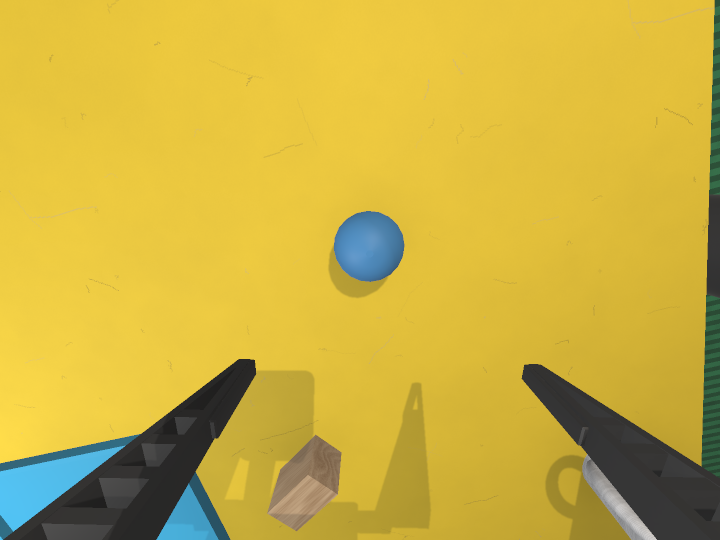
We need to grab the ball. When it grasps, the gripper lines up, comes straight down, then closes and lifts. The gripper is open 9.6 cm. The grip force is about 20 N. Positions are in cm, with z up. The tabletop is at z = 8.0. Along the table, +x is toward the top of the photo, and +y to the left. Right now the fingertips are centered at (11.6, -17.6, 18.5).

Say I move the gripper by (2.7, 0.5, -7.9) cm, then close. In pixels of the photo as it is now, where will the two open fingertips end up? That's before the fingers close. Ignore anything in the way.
(290, 250) and (449, 252)

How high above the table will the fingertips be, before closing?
2.6 cm

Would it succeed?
Yes.

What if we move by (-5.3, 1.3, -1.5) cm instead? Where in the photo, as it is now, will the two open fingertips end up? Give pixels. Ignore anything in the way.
(251, 447) and (460, 451)

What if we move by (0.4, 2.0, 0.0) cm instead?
(198, 356) and (466, 361)

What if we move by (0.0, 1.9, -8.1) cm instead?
(272, 291) and (423, 293)

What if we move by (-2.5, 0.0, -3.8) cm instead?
(287, 365) and (475, 368)

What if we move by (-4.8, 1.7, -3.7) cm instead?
(259, 404) and (439, 407)

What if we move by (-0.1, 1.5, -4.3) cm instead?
(256, 317) and (446, 320)
